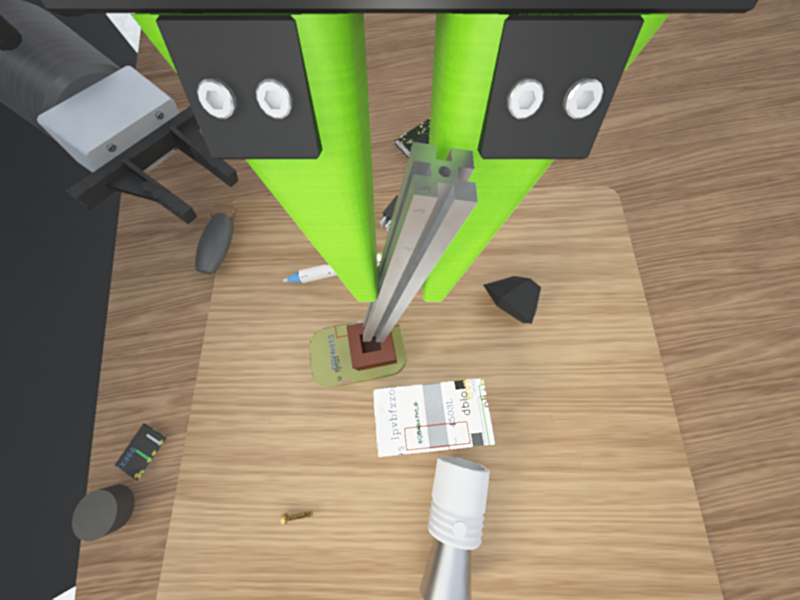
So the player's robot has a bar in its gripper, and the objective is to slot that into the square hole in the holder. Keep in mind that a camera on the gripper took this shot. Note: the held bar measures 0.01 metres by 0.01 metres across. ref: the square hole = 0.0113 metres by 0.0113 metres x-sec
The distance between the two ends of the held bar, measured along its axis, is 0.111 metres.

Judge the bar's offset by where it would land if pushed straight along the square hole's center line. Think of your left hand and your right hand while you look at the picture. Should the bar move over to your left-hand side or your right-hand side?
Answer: It should move over to the left-hand side.
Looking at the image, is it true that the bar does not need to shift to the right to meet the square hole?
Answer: Yes
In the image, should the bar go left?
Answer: Yes
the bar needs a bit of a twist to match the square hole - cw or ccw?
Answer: ccw
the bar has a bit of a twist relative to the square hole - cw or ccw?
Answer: cw
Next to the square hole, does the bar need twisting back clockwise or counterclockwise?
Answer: counterclockwise
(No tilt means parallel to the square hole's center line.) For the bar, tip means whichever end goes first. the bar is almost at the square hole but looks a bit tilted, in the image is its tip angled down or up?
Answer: its tip is angled down.
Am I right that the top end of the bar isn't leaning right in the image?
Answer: No
